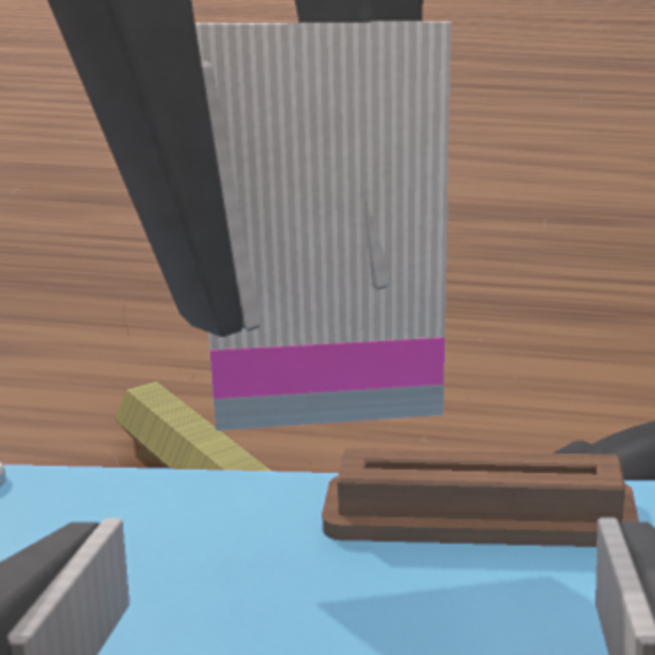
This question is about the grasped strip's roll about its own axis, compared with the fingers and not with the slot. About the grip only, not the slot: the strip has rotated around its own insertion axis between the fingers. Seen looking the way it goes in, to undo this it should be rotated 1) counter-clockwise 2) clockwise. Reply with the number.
1

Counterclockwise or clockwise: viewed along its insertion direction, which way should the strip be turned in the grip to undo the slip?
It should be turned counterclockwise in the grip.

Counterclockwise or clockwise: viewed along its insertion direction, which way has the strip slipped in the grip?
It has slipped clockwise in the grip.

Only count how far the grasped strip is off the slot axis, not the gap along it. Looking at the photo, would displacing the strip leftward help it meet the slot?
No

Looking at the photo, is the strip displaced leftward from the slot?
Yes

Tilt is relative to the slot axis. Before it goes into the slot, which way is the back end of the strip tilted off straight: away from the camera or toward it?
The back end is tilted 1.6° away from the camera.

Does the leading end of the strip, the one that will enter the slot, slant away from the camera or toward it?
toward

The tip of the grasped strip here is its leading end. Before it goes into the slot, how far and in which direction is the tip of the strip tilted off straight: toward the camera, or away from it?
1.6° toward the camera

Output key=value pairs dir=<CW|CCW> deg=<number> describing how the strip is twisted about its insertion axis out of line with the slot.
dir=CCW deg=13.0
